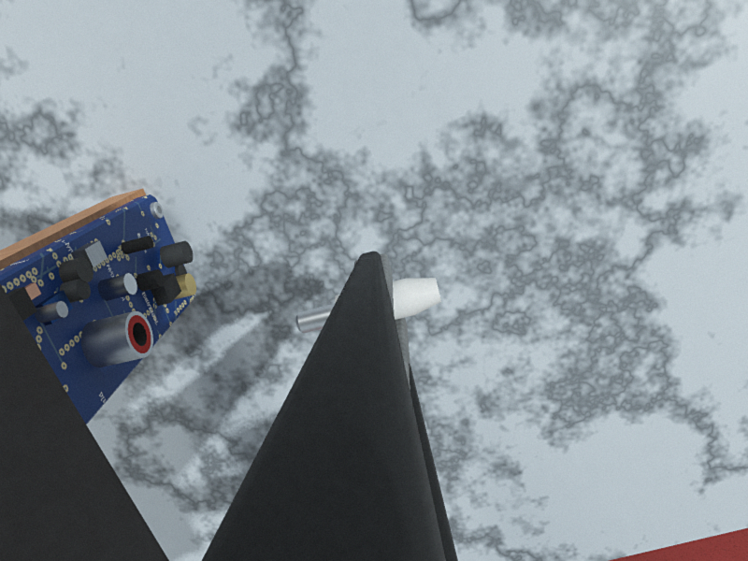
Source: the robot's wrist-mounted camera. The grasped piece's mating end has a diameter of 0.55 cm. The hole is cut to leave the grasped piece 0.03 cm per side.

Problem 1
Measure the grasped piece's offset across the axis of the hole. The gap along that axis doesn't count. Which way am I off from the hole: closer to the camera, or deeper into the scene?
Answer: Deeper into the scene.
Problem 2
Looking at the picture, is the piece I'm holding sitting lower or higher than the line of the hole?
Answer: lower
